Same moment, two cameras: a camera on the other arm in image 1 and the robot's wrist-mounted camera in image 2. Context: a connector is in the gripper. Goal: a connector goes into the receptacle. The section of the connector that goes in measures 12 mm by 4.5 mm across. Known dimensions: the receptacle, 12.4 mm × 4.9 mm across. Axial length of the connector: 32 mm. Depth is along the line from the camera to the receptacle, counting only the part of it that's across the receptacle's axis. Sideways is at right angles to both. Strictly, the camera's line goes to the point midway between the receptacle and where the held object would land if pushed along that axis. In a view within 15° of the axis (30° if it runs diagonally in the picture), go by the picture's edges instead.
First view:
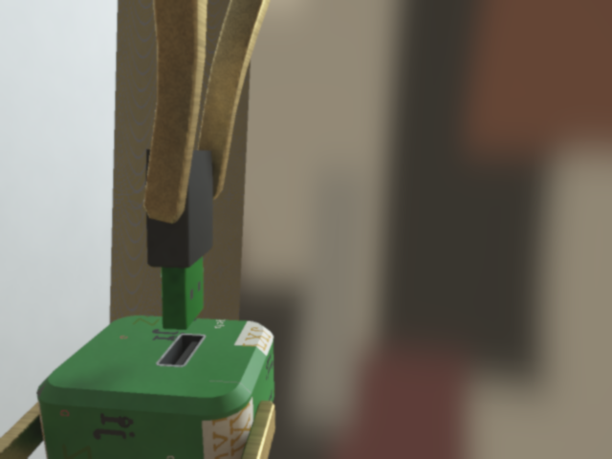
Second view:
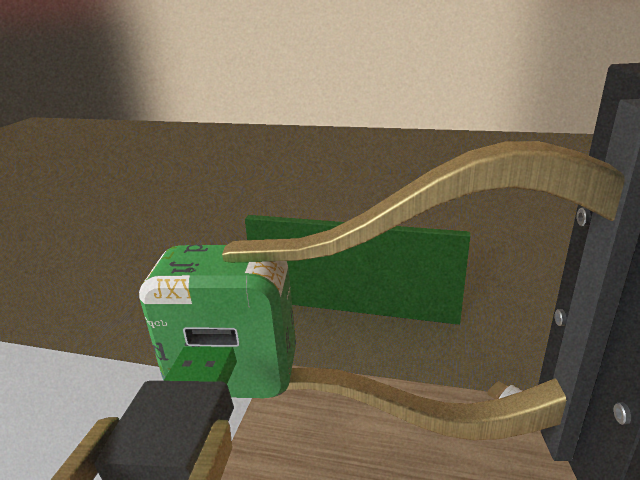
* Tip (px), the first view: (184, 318)
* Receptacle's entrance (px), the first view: (182, 349)
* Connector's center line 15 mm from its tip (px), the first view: (183, 240)
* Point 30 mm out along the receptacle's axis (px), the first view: (172, 200)
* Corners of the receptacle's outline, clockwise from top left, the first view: (182, 334), (204, 335), (182, 365), (157, 364)
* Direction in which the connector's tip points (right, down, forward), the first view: [-0.03, 0.99, 0.16]
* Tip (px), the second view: (210, 353)
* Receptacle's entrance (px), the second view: (211, 336)
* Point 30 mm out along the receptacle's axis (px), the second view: (168, 442)
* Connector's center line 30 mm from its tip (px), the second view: (149, 470)
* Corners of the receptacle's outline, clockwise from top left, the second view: (184, 328), (235, 329), (237, 345), (188, 344)
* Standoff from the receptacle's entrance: 7.7 mm
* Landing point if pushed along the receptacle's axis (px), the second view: (219, 331)
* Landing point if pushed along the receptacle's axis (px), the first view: (186, 355)
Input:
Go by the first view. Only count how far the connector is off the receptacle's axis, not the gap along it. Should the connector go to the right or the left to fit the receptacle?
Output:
It should go to the left.
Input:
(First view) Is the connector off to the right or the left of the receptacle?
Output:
It's off to the right.
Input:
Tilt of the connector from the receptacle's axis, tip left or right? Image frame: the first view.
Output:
Left
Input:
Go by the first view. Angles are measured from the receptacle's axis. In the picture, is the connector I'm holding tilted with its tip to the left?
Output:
Yes
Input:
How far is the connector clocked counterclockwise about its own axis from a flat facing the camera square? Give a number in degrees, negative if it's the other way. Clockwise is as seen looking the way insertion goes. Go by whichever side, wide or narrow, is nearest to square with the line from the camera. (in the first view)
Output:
-16
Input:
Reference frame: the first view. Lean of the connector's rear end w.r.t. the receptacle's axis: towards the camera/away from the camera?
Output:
Away
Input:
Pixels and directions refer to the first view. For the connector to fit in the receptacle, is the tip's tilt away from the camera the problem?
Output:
No
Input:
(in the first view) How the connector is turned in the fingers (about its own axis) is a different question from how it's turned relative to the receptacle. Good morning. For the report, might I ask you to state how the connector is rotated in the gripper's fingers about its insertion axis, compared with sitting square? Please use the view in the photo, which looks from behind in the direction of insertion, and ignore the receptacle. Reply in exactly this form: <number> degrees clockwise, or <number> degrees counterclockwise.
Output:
5 degrees counterclockwise
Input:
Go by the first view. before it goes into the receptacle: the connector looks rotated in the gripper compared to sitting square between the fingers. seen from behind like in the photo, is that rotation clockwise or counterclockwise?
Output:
counterclockwise
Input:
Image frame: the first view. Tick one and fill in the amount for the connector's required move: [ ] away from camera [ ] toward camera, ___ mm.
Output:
Away from camera, 2.7 mm
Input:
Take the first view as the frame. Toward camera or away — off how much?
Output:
2.7 mm toward the camera.
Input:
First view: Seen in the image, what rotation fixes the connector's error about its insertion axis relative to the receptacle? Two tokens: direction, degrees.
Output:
clockwise 5
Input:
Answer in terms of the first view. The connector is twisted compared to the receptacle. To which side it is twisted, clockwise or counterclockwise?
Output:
Counterclockwise
